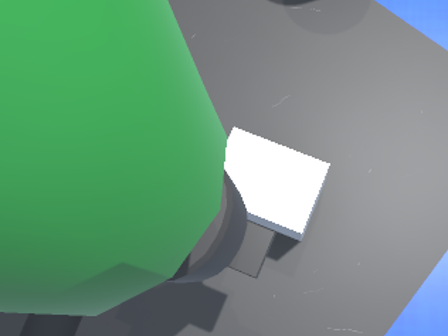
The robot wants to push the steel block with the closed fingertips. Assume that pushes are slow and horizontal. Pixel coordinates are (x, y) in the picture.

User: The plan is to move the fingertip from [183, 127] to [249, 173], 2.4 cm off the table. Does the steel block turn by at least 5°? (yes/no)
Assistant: no
